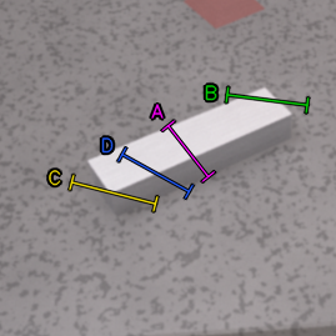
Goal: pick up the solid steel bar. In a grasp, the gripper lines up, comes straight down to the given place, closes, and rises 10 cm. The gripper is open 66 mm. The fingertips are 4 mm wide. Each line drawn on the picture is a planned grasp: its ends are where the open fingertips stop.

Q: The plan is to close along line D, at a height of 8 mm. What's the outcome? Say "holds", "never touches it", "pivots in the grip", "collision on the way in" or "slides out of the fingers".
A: pivots in the grip
